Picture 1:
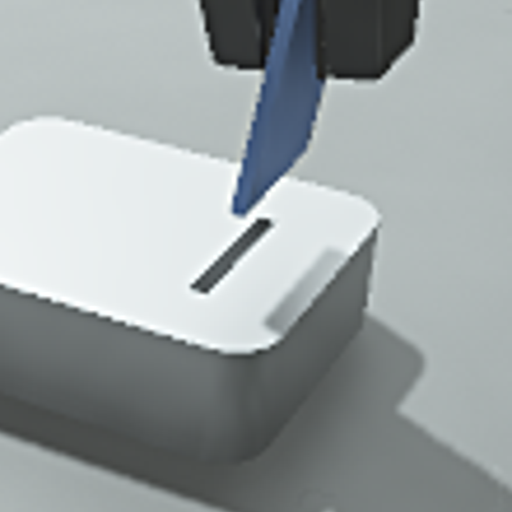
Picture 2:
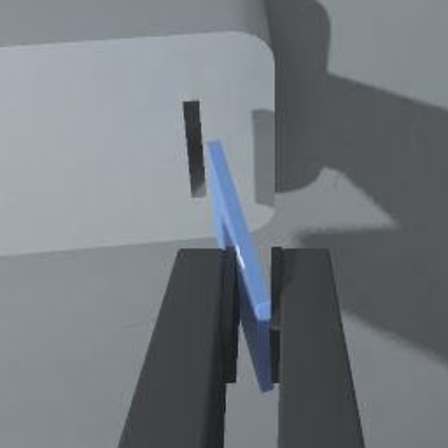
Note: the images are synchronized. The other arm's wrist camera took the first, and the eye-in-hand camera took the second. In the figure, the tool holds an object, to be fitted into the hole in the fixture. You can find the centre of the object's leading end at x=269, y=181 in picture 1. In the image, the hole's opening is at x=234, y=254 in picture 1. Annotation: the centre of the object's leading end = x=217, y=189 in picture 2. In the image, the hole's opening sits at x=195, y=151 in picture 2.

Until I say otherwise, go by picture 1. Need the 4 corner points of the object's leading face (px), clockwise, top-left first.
x=293, y=145, x=307, y=151, x=243, y=220, x=228, y=213
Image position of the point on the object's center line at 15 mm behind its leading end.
x=295, y=83
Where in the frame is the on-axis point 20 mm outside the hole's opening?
x=247, y=119
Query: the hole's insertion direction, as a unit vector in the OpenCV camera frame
[0.02, 0.90, 0.44]
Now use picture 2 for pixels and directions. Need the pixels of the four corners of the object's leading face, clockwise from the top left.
x=206, y=141, x=219, y=138, x=227, y=232, x=215, y=235
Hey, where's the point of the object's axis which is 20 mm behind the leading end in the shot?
x=246, y=284
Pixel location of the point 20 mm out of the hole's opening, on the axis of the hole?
x=201, y=240
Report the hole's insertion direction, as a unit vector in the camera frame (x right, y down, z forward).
[-0.13, -0.71, 0.69]
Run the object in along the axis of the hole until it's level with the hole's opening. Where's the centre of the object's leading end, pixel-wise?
x=213, y=142
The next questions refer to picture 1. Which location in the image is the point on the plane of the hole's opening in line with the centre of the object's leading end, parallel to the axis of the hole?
x=261, y=254
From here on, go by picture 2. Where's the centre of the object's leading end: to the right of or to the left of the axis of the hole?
right
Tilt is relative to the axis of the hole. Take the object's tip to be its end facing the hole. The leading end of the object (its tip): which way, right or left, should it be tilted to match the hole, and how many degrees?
Right, 8.8°
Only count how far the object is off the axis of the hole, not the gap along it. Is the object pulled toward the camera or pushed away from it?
pulled
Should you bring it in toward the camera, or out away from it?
Out away from it
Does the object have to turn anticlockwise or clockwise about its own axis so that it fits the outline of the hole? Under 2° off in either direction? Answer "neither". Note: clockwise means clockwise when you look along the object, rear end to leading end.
neither
